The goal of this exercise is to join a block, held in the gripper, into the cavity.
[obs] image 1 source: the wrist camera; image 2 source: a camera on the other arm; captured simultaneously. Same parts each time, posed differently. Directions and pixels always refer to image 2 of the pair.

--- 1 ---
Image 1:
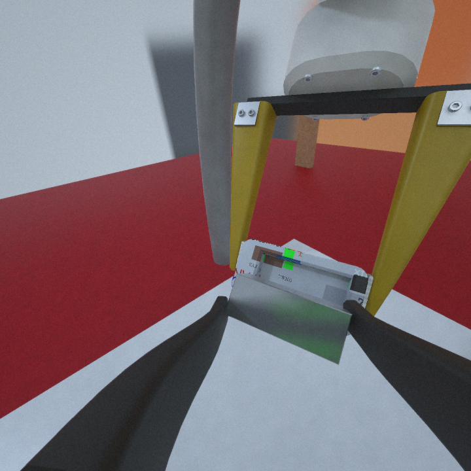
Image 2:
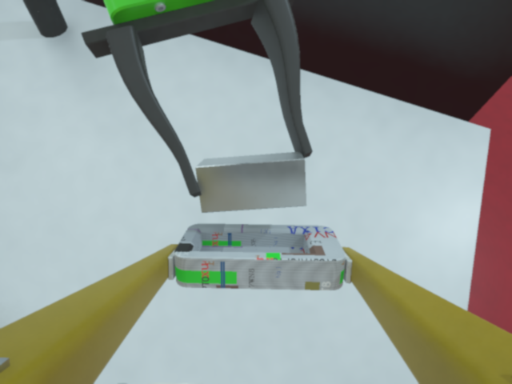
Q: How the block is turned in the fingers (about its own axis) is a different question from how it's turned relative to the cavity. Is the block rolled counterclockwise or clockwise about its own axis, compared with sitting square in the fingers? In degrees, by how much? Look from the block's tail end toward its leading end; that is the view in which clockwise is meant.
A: 18° clockwise

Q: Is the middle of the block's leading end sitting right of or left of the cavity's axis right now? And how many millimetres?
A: 1 mm right

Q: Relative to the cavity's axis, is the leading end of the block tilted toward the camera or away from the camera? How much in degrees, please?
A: 0°

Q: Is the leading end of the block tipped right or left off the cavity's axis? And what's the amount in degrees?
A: 5° right
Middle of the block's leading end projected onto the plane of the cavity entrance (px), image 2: [254, 228]
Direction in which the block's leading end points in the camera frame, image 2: [0.08, 0.95, 0.29]

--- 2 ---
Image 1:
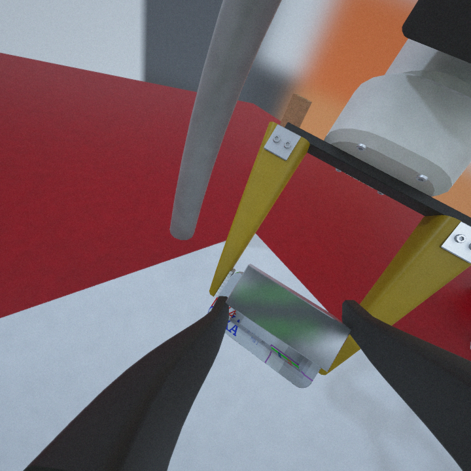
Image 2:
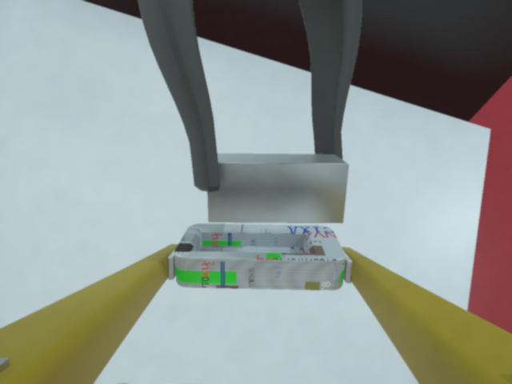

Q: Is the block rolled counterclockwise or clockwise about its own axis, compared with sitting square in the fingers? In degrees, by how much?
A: 31° clockwise

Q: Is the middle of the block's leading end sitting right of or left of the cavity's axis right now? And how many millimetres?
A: 10 mm right

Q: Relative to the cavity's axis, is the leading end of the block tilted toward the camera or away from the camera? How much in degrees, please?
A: 0°

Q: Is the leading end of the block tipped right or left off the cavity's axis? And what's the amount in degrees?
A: 0°
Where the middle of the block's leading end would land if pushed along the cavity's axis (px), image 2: [272, 259]
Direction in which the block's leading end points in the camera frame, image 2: [-0.01, 0.96, 0.28]

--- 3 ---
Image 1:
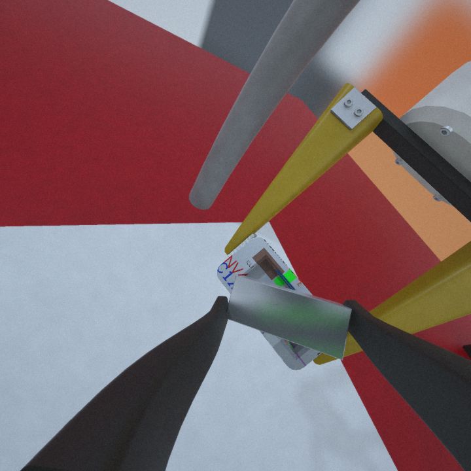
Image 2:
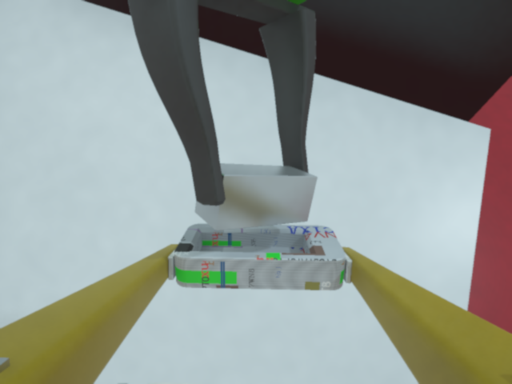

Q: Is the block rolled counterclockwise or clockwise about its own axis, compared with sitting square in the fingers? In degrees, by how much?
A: 14° clockwise

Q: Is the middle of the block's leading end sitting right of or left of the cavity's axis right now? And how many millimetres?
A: 1 mm right

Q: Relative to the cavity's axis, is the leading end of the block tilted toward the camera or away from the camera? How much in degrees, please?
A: 1° toward

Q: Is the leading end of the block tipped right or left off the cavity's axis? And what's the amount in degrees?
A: 9° left
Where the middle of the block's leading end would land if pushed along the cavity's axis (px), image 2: [253, 241]
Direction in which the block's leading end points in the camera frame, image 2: [-0.17, 0.95, 0.26]

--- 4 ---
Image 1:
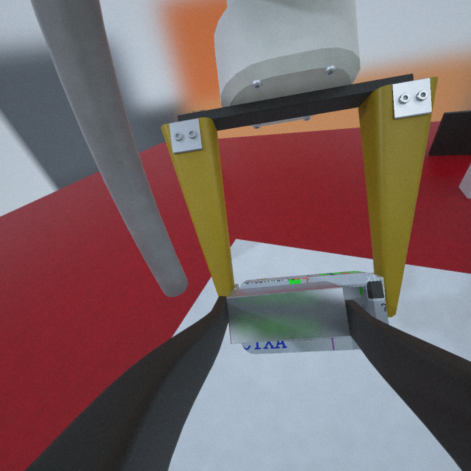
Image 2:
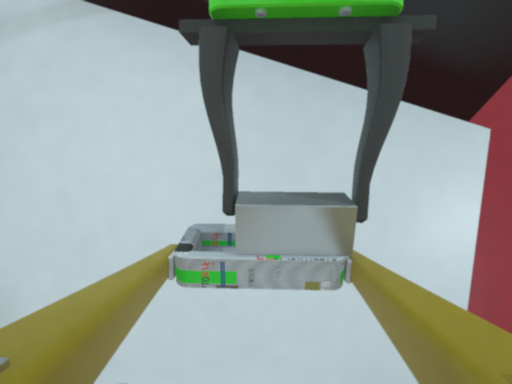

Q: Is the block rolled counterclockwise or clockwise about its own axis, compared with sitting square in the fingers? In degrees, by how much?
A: 7° counterclockwise

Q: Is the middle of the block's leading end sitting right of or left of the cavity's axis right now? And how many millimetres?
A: 20 mm right

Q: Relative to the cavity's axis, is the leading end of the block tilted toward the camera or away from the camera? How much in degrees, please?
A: 0°

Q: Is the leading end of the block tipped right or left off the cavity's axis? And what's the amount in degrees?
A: 0°
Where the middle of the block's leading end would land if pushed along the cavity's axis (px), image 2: [291, 245]
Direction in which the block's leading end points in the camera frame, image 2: [-0.01, 0.96, 0.29]

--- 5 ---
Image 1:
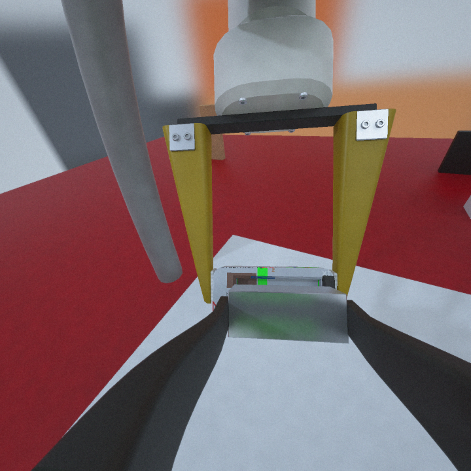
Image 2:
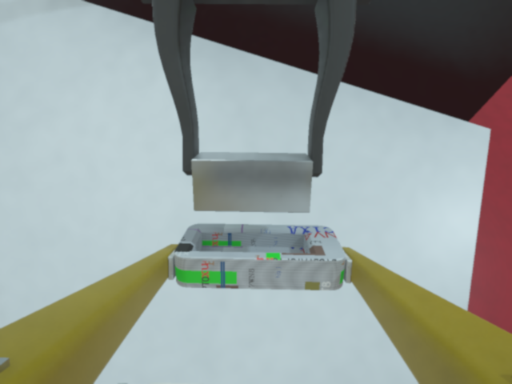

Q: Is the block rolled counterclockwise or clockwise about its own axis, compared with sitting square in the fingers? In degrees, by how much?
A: 0°

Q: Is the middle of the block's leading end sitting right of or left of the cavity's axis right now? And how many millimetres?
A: 0 mm

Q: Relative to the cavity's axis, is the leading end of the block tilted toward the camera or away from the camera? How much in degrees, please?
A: 0°

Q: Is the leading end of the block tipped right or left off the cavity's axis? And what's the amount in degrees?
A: 0°
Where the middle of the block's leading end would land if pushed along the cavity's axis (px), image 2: [252, 239]
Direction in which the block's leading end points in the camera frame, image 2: [-0.01, 0.96, 0.29]

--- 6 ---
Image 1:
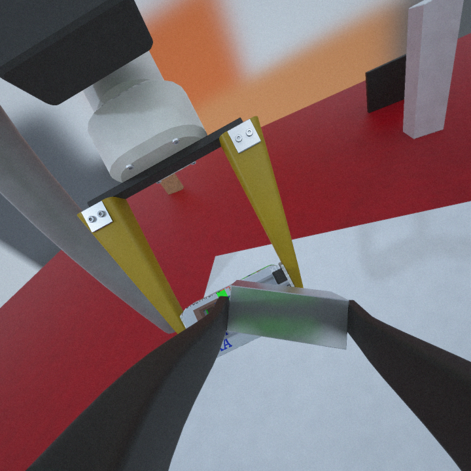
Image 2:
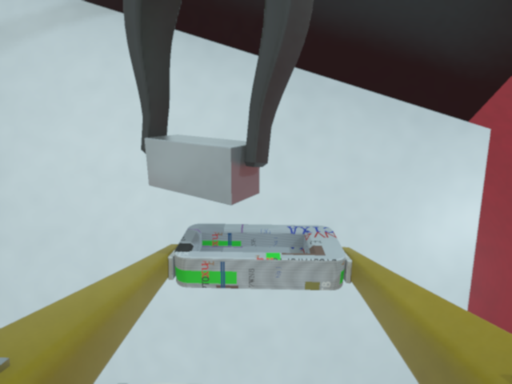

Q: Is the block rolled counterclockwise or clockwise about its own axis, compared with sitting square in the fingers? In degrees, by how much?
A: 6° clockwise

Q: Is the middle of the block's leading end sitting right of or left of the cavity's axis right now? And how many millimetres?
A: 25 mm left

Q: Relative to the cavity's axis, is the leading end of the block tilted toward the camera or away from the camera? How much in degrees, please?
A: 0°

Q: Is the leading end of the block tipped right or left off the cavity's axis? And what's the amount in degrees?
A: 0°
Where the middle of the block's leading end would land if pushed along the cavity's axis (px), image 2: [203, 237]
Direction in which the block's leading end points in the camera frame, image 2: [-0.01, 0.96, 0.28]
